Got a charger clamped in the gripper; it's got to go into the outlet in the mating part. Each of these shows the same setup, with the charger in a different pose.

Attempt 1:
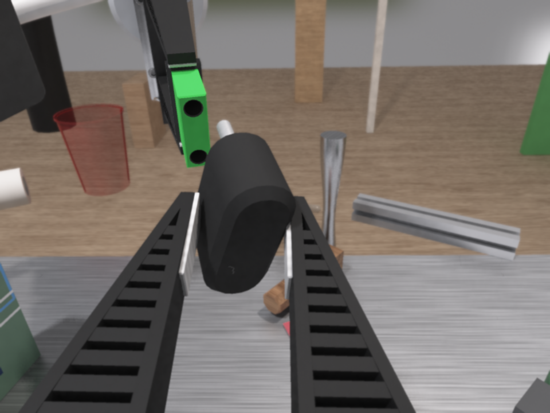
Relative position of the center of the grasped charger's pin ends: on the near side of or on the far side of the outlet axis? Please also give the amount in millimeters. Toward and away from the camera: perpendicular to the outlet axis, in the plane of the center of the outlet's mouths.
far side, 1 mm
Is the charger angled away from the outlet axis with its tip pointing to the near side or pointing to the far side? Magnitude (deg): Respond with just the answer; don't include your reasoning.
0 deg
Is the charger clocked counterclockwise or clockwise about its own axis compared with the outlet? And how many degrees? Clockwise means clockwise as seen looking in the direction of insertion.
clockwise, 16 deg
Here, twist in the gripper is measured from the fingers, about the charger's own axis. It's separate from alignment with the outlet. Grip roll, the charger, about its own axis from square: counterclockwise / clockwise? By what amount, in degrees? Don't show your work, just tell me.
clockwise, 16 deg

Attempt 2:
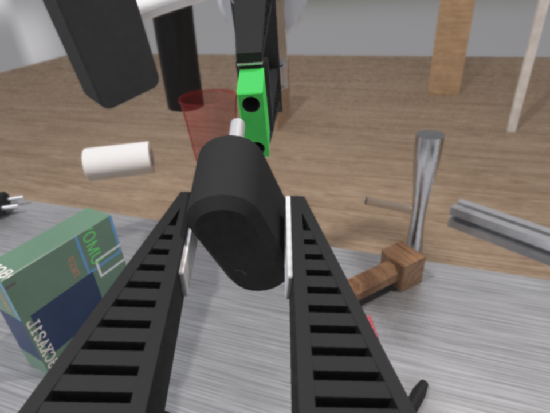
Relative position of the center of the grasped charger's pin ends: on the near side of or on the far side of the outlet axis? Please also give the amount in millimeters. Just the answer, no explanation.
near side, 6 mm
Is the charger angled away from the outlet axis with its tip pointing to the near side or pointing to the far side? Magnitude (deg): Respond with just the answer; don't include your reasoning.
near side, 1 deg
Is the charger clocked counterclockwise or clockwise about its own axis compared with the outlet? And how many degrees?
counterclockwise, 16 deg
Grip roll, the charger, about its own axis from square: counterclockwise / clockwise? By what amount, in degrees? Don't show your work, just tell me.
counterclockwise, 23 deg

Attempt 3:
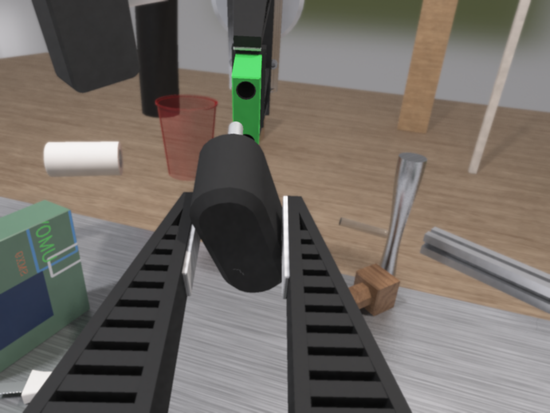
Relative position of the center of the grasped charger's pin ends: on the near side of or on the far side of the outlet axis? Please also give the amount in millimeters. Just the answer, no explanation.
far side, 6 mm
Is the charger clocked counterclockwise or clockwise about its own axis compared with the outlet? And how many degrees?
counterclockwise, 17 deg
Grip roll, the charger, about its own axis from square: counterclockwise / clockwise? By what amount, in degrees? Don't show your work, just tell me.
counterclockwise, 17 deg
